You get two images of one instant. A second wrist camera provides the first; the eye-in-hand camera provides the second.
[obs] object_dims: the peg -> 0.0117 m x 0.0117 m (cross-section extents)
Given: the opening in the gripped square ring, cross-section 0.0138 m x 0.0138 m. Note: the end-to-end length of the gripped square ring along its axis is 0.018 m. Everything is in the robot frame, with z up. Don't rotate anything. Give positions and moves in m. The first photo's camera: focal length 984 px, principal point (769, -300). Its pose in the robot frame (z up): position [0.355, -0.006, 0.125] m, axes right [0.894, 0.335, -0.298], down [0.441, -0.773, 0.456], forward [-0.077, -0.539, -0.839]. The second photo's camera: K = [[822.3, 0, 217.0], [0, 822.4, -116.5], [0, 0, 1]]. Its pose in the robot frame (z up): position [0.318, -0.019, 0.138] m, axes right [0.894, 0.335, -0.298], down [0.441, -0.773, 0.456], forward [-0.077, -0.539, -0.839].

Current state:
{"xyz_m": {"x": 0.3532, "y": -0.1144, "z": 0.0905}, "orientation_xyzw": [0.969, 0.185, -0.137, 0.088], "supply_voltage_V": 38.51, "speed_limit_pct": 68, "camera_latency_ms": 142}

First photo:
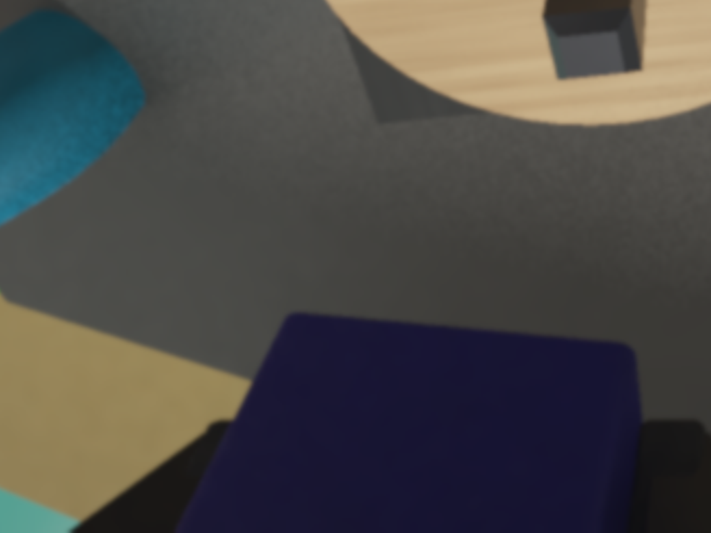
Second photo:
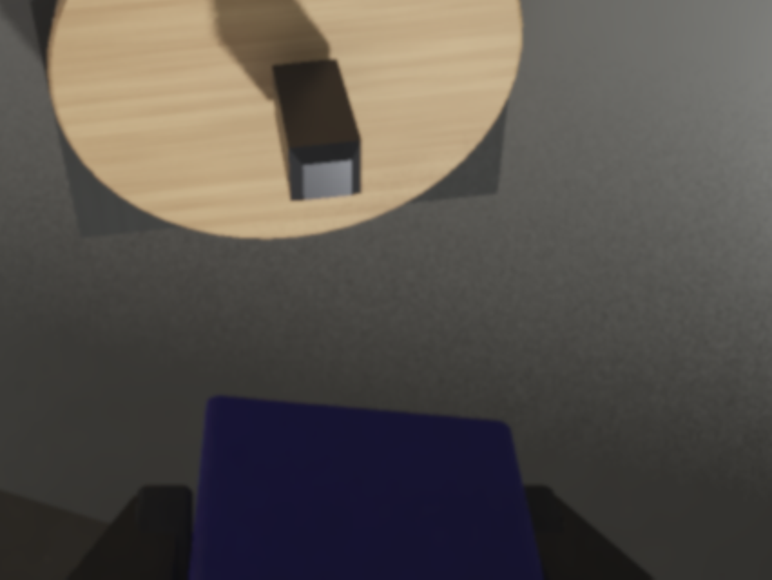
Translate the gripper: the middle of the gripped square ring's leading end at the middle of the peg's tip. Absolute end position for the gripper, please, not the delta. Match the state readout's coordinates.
{"x": 0.3443, "y": -0.1189, "z": 0.0478}

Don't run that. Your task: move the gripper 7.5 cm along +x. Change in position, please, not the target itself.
{"x": 0.0750, "y": 0.0000, "z": 0.0000}

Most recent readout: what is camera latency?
142 ms
